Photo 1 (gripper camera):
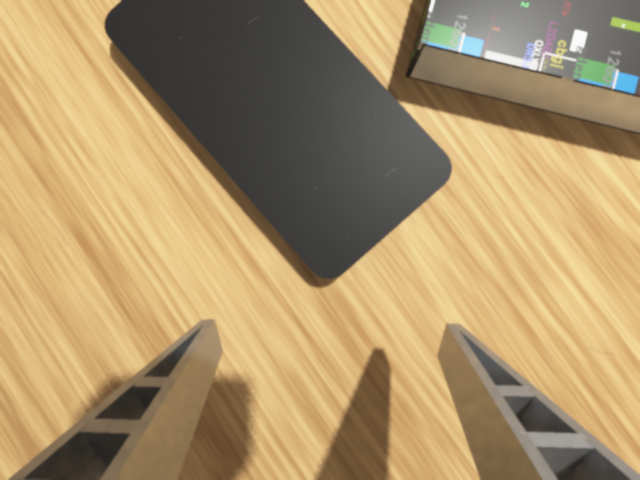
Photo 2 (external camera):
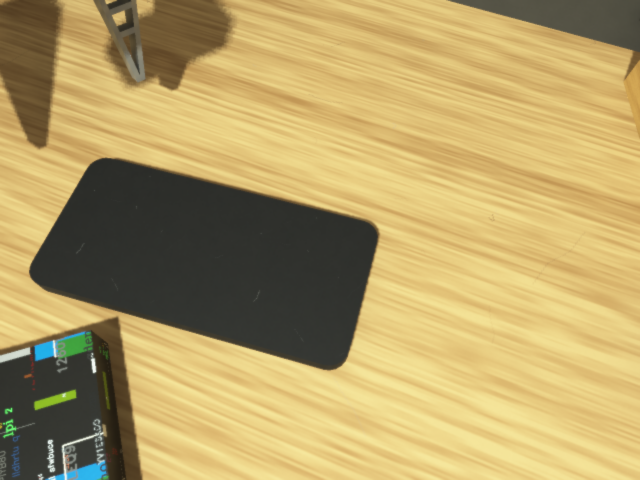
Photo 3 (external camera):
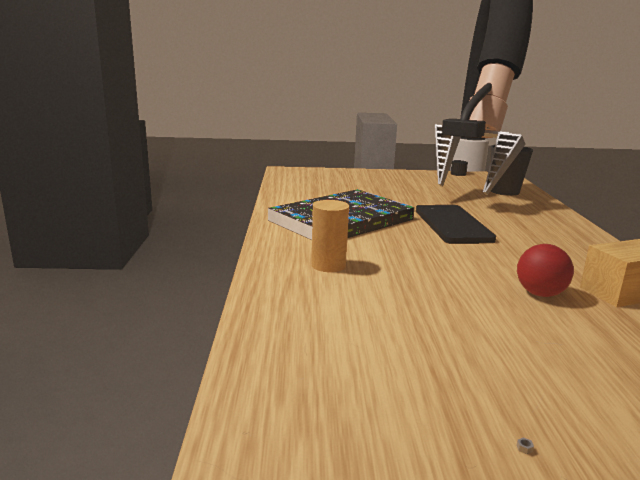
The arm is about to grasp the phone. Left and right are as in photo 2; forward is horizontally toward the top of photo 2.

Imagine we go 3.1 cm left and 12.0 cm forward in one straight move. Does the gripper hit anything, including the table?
Yes.
